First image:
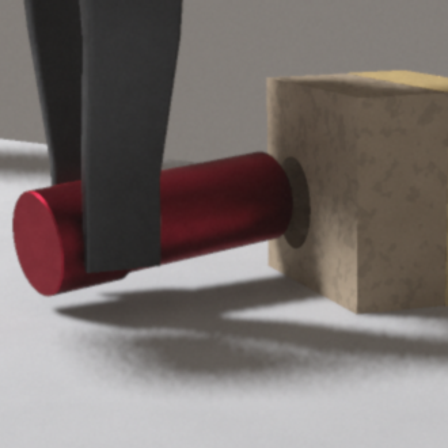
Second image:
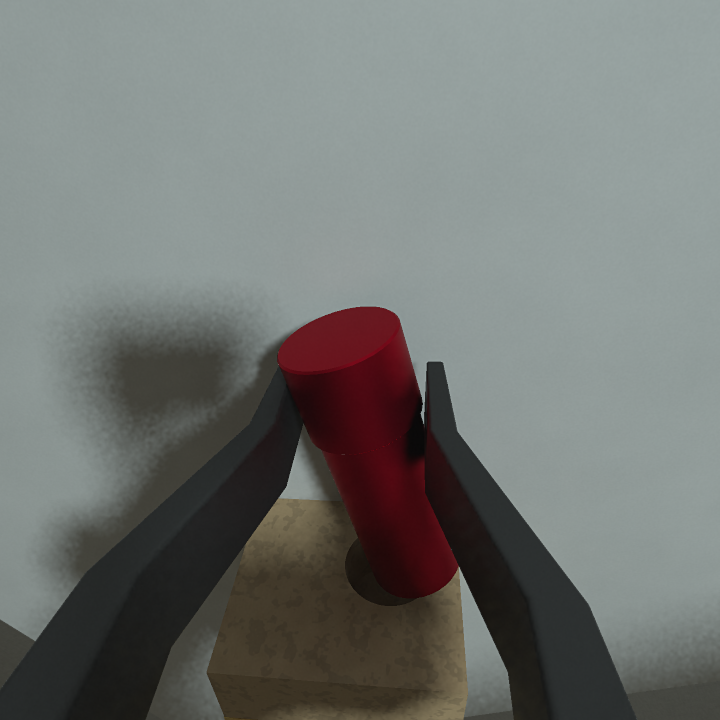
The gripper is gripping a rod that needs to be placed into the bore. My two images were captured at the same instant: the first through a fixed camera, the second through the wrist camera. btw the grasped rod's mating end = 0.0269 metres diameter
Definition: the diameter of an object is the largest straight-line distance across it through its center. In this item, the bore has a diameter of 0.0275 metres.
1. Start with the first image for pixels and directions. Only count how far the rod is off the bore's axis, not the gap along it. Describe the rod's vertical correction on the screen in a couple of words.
Move it down
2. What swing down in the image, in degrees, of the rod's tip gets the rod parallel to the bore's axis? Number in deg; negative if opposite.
6
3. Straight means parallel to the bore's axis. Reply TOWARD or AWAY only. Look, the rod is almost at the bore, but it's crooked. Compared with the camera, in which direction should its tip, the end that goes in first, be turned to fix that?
TOWARD
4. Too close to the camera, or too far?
Too far.
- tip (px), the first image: [269, 194]
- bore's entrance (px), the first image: [293, 202]
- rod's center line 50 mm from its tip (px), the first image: [127, 225]
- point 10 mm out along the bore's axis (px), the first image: [261, 205]
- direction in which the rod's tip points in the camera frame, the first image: [0.83, -0.22, 0.51]
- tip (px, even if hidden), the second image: [416, 561]
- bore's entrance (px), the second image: [389, 563]
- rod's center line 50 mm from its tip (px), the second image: [371, 433]
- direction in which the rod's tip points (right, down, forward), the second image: [0.28, 0.83, 0.47]
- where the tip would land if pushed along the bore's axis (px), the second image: [416, 569]
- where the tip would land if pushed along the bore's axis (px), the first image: [282, 193]
